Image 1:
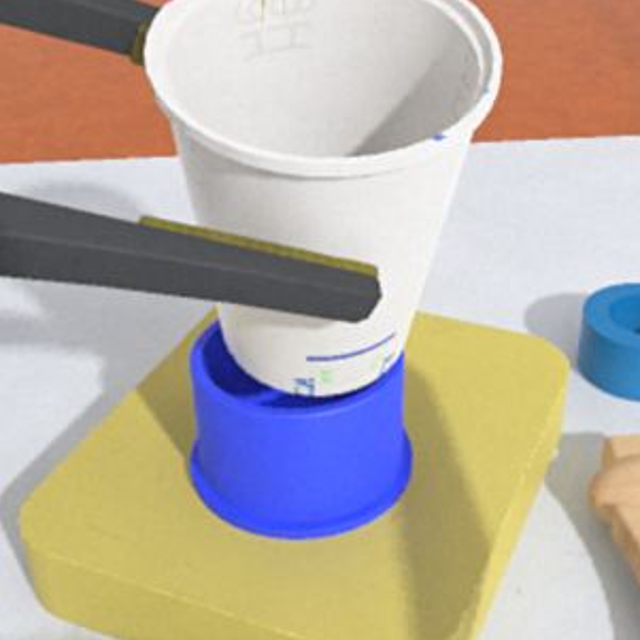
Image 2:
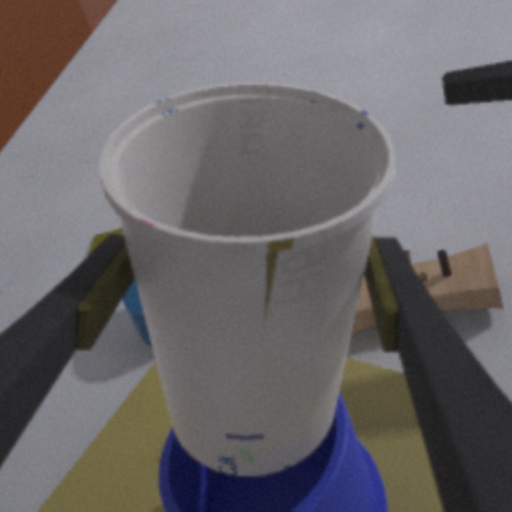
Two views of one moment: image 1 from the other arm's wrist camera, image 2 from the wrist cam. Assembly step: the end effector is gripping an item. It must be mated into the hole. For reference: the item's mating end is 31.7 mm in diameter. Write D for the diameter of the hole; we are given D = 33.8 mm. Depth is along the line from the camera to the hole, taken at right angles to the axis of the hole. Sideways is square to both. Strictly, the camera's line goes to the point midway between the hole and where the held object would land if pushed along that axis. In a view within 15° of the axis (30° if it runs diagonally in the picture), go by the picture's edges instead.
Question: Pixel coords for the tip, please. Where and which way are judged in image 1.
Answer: [315, 321]
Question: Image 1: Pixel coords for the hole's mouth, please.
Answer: [296, 351]
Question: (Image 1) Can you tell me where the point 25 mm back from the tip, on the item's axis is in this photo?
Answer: [318, 215]
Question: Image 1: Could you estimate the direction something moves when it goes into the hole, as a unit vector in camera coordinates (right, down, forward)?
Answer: [0.02, 0.84, 0.55]
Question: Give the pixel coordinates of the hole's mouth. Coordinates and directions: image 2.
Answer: [252, 440]
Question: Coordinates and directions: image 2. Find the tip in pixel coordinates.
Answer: [253, 396]
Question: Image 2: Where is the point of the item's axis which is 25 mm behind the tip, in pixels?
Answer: [252, 294]
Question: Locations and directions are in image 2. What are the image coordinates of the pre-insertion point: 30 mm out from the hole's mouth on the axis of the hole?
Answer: [201, 327]
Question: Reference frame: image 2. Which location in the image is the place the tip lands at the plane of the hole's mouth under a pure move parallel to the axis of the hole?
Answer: [264, 422]
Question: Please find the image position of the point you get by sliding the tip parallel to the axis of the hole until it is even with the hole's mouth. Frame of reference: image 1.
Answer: [316, 357]
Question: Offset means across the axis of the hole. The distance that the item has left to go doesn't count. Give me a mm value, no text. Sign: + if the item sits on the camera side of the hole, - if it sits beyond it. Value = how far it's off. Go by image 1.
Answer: 2.1
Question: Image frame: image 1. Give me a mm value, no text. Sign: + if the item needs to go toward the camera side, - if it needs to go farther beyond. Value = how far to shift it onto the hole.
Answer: -2.1
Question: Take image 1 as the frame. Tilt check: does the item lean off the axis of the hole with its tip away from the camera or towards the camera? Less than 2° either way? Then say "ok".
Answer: away
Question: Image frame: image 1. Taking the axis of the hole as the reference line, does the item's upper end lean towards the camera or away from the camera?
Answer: towards
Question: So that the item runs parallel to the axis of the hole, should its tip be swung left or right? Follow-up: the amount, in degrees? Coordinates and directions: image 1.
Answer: 2° right
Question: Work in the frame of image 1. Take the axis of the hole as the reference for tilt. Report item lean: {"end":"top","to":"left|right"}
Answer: {"end":"top","to":"right"}
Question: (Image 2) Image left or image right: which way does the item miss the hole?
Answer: Image right
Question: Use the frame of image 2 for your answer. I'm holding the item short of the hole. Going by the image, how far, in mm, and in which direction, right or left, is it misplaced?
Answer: 3.5 mm, right
